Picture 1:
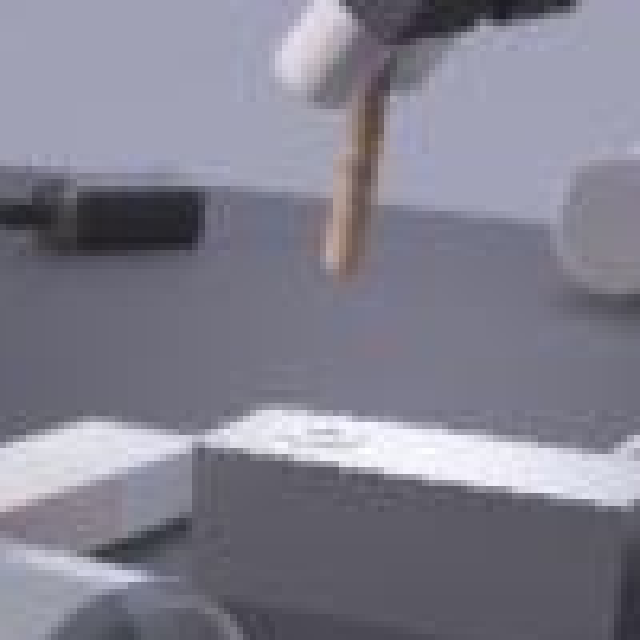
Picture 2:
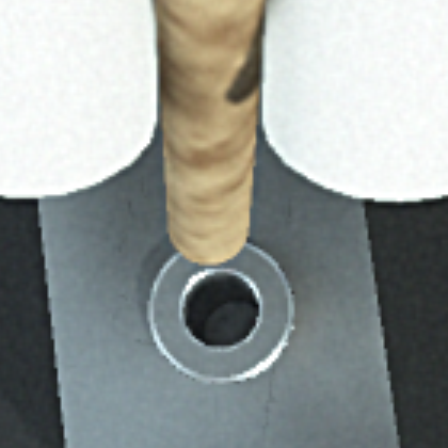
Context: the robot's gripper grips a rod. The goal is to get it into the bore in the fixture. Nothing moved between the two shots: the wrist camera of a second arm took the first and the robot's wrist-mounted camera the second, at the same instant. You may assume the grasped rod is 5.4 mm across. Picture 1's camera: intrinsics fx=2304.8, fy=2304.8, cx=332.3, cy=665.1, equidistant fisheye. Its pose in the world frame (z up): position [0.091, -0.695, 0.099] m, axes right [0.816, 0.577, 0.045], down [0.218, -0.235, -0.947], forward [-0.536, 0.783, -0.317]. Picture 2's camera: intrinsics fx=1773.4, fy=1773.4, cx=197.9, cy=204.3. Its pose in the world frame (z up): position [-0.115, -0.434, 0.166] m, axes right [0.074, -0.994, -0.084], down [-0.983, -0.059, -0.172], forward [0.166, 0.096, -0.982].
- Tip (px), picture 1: (343, 270)
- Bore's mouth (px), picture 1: (323, 431)
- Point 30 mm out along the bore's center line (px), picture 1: (333, 230)
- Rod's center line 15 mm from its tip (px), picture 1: (357, 171)
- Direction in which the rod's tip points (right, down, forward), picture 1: [-0.14, 0.88, 0.46]
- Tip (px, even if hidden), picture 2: (208, 229)
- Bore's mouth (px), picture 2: (220, 309)
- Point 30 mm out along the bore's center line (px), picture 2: (186, 255)
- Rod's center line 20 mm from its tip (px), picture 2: (209, 117)
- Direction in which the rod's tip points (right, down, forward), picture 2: [0.00, 0.33, 0.94]
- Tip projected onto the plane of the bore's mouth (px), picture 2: (232, 277)
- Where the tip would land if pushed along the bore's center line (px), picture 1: (335, 434)
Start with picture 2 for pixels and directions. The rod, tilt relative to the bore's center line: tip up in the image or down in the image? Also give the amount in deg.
9 degrees down
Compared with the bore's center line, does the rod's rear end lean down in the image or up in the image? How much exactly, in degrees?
9 degrees up
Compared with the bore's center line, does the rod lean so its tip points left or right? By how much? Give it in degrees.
5 degrees left
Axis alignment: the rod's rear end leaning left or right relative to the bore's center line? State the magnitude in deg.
5 degrees right
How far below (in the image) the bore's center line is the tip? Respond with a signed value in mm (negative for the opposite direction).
-2.5
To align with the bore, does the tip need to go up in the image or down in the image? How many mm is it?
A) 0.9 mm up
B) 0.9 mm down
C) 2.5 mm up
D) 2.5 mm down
D
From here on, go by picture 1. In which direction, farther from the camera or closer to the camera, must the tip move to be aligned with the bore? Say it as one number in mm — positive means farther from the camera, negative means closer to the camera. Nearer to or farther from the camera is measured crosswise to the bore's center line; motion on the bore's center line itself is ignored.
2.1
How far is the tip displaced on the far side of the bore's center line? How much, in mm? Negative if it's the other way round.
-2.1
